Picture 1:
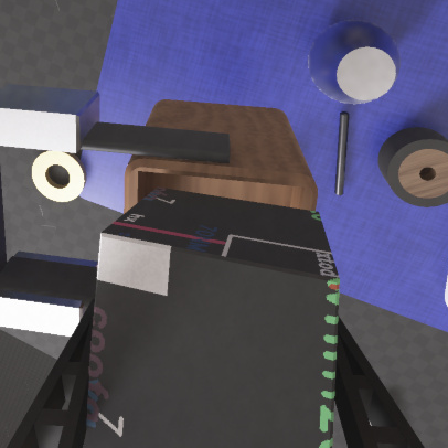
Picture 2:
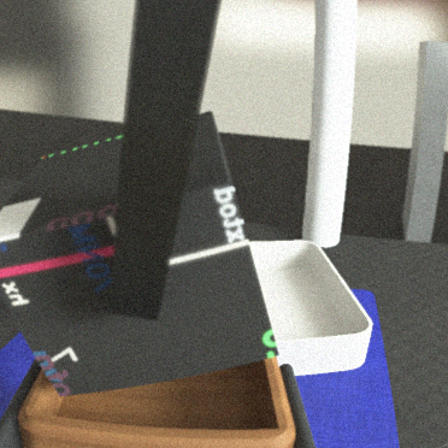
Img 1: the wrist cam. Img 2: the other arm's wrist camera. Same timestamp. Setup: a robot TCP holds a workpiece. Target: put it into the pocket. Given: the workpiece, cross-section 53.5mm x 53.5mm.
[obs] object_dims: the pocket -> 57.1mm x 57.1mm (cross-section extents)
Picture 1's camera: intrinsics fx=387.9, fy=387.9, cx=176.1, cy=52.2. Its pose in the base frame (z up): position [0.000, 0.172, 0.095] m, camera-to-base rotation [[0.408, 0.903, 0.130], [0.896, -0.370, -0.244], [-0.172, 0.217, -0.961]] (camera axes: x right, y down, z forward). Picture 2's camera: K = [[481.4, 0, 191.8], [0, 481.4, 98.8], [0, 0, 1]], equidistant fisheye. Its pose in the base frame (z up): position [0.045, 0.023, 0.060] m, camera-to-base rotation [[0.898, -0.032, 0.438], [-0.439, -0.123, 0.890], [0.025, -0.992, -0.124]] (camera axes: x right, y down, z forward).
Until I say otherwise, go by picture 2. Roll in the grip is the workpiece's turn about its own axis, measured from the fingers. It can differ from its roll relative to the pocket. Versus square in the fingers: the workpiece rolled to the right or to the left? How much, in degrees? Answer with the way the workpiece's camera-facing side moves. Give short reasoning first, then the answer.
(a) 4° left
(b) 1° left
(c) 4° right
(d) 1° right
Across its leading end, its midline runs from (80, 331) to (259, 291)
Square in the fingers, that would run from (79, 334) to (258, 288)
So it's rolled about 4° to the left
So: a

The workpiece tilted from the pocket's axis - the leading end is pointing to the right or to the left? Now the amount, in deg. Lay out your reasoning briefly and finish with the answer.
Leading end at (167, 314)
30 mm back along its center line: (132, 224)
If it were straight, that would be at (169, 212)
The difference has a component of 36.9 px to the left
At about 3.95 px/mm, that's 36.9 / 3.95 = 9.3 mm
Its back end leans asin(9.3 / 30) = 18° that way, so its leading end points to the right
So: 18° right

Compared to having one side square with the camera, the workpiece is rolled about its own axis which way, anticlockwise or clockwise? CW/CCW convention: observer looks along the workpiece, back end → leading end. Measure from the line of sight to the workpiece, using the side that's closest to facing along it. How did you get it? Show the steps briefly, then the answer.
Across its leading end, its midline runs from (80, 331) to (259, 291)
Square to the camera, that would run from (79, 345) to (253, 279)
So it's rolled about 14° clockwise
So: Clockwise

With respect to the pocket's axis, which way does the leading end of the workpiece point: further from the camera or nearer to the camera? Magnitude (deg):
9° further

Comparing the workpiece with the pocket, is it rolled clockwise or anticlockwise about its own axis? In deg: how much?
2° anticlockwise

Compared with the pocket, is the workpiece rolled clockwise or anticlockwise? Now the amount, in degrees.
2° anticlockwise

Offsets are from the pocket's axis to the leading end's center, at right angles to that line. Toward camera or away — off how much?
5.0 mm away from the camera.

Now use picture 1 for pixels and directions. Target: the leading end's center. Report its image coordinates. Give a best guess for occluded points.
(228, 280)

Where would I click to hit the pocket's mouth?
(214, 249)

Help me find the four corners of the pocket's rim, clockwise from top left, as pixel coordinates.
(138, 170), (304, 187), (285, 323), (134, 303)

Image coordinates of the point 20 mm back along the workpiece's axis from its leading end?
(219, 315)

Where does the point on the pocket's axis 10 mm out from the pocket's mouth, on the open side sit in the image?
(213, 270)

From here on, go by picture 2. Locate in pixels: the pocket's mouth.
(162, 360)

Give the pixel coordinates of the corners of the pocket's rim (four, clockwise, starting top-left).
(83, 306), (255, 315), (279, 429), (30, 411)

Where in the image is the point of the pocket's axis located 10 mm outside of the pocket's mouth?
(162, 330)

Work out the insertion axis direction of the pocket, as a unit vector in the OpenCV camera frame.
[-0.04, 1.00, 0.06]

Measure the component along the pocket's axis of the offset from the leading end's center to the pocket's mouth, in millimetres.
12.5

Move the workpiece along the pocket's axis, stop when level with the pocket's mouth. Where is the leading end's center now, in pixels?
(166, 351)

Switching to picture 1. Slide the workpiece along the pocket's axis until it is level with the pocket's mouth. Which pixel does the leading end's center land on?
(227, 253)
